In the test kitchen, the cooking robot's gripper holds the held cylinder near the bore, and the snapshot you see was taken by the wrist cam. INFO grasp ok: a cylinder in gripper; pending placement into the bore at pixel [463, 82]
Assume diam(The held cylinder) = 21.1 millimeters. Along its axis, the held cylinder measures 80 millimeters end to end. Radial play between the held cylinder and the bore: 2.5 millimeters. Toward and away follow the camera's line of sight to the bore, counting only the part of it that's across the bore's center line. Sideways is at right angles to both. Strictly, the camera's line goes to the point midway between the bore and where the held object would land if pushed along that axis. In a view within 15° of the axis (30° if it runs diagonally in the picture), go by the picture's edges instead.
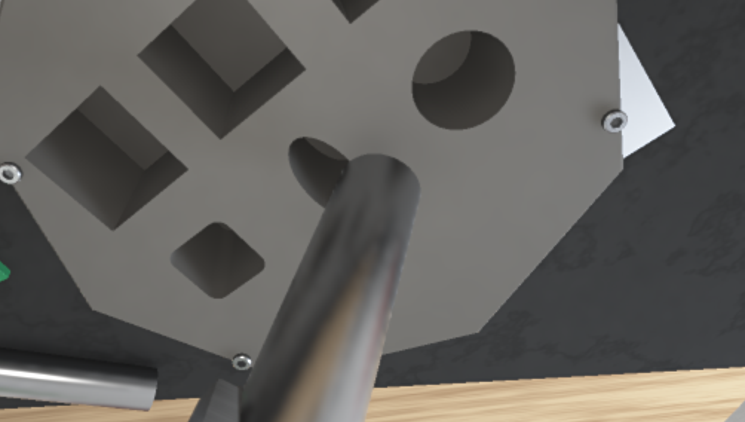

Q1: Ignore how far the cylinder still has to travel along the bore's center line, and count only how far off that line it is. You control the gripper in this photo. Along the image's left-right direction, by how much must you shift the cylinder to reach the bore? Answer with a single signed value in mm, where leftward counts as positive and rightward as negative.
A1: -30.6 mm

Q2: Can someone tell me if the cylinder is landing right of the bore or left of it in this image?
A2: It's landing left of it.

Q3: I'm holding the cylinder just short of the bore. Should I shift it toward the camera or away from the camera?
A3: I should shift it toward the camera.

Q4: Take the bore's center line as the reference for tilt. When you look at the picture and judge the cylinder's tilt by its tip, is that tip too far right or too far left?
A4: The tip is too far right.
